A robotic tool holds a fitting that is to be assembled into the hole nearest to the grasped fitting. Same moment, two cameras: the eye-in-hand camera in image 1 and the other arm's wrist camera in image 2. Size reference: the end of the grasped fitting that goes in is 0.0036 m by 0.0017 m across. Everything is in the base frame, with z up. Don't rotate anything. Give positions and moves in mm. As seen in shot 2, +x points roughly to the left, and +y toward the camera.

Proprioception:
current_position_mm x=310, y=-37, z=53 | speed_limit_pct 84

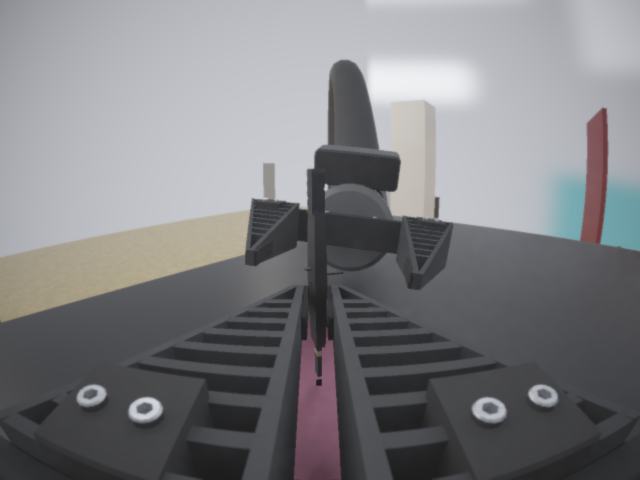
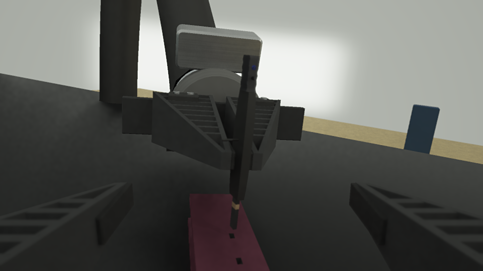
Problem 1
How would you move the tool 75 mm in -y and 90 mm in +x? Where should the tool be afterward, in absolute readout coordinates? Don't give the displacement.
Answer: x=400, y=-112, z=53

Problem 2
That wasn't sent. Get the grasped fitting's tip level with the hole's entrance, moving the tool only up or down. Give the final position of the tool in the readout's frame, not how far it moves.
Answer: x=310, y=-37, z=49

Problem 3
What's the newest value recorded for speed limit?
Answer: 84%
